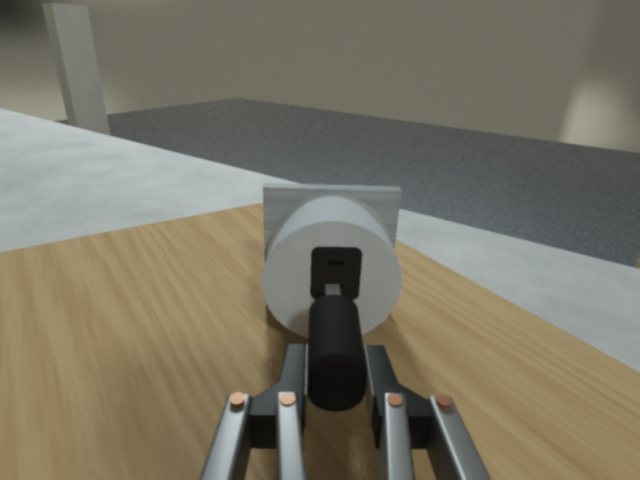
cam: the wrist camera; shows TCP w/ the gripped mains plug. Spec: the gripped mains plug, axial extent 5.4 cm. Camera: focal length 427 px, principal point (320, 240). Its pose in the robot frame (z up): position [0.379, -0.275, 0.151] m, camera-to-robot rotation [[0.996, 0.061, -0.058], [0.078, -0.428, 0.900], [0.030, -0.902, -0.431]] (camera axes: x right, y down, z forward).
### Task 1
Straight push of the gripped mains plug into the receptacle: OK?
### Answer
Not yet. Shift the gripped mains plug 3 mm to the right and 4 mm nearer to the camera. Then push it straight in.
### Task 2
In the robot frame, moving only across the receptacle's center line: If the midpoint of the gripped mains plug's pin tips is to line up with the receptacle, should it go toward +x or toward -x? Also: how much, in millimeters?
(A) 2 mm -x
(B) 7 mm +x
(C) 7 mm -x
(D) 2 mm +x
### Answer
D
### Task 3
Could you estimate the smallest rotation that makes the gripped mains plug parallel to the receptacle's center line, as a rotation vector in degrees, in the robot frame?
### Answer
[-2, 0, 0]
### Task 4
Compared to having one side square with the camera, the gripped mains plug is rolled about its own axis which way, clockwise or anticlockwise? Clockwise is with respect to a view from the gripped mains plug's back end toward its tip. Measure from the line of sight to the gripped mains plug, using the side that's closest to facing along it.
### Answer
Clockwise
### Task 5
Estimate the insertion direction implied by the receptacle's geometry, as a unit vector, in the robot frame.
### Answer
[-0.09, 1.00, 0.00]
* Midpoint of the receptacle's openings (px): (335, 274)
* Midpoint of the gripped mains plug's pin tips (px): (331, 296)
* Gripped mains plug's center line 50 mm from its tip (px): (336, 377)
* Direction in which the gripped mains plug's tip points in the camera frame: [-0.01, -0.46, 0.89]
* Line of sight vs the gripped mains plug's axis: 35°
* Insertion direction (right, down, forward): [-0.01, -0.43, 0.90]
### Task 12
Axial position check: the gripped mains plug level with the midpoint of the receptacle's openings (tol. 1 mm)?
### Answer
No
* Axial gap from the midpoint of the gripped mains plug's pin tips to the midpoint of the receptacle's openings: 13 mm
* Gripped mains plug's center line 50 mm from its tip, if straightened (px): (336, 374)
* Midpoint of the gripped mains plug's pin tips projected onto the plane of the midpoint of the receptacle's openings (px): (331, 281)
